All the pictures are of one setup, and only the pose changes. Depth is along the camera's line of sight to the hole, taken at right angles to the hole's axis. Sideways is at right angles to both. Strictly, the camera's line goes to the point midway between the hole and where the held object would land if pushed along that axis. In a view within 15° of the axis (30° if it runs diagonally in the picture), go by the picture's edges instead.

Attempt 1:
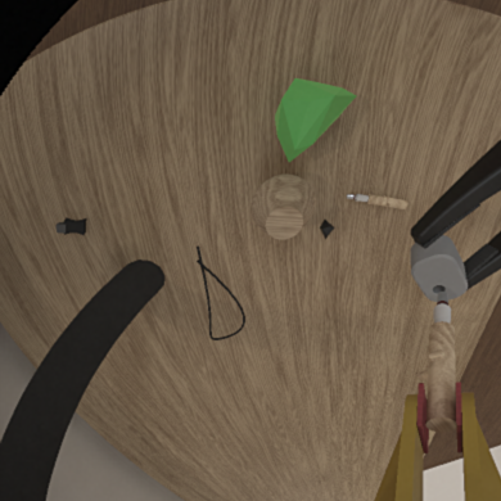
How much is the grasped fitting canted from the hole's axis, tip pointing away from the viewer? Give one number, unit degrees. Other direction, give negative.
8

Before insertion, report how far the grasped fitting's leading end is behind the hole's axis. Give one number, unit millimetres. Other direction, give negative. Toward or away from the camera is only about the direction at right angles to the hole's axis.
-2.7

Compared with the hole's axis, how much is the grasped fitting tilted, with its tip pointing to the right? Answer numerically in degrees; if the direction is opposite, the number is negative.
5

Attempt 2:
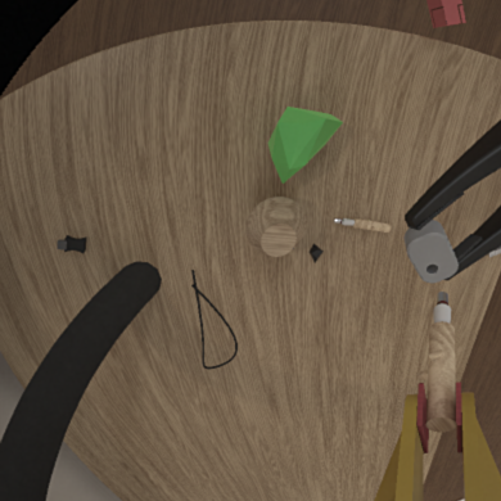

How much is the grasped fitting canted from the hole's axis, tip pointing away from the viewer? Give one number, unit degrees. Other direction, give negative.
2

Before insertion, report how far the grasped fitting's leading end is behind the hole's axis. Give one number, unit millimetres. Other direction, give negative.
-3.3

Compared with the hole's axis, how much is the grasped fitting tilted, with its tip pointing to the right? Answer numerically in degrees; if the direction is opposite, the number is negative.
11

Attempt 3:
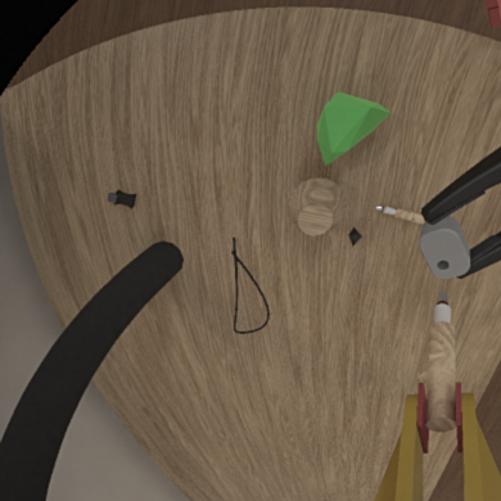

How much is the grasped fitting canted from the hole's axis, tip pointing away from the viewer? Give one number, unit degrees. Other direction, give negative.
0

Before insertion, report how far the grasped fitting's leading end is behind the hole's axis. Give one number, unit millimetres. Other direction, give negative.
-1.5

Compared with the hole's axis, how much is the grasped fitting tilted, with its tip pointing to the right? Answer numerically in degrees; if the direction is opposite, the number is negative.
0

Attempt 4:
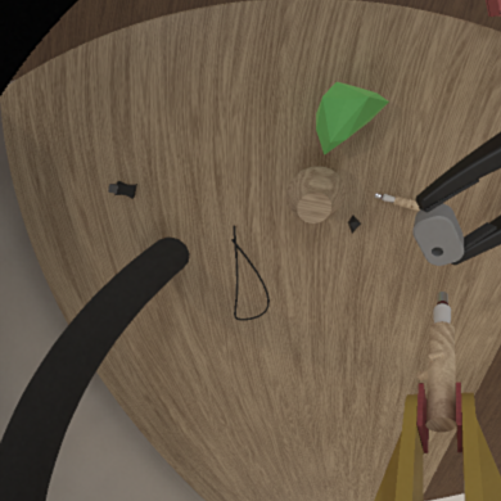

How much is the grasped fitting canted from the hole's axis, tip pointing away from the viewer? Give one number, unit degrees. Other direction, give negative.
2

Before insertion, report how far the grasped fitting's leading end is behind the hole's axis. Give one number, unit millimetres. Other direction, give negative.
0.7

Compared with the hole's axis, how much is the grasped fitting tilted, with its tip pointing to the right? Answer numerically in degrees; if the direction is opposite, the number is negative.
0

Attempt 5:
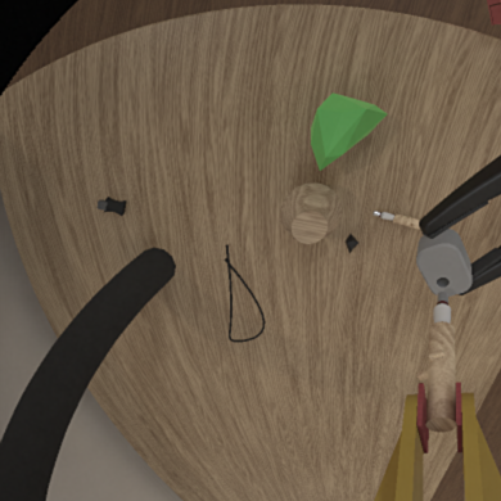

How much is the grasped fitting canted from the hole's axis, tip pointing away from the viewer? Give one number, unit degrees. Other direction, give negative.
0

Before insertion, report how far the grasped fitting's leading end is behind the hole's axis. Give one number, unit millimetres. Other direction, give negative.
0.0

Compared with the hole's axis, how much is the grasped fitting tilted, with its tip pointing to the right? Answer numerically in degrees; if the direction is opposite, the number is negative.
0

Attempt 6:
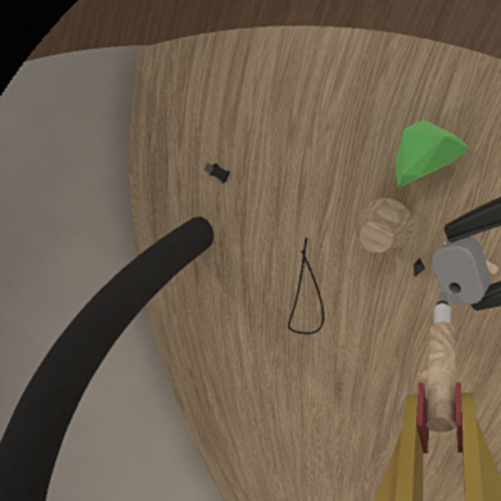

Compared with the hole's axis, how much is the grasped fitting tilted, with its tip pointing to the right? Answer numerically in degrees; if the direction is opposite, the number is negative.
-22

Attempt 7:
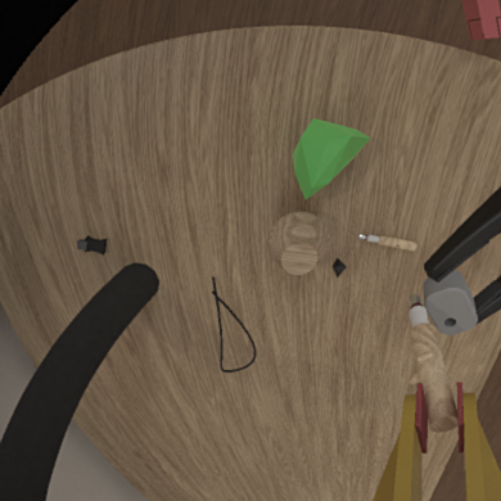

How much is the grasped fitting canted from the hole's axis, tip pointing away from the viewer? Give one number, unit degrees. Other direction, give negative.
0

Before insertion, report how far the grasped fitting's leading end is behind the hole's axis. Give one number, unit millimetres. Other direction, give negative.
-19.5

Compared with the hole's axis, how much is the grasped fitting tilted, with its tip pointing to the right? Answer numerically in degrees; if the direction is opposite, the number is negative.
-7

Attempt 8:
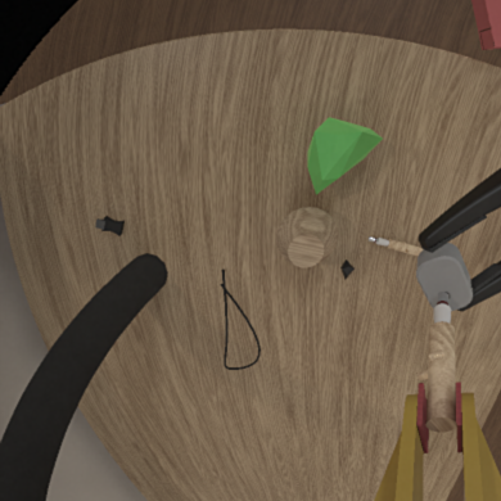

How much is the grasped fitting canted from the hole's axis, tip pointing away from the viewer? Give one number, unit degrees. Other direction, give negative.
-6

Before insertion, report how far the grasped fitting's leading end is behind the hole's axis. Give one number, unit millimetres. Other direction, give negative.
-3.7

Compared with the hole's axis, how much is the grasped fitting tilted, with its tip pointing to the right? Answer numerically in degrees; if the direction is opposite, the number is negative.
2
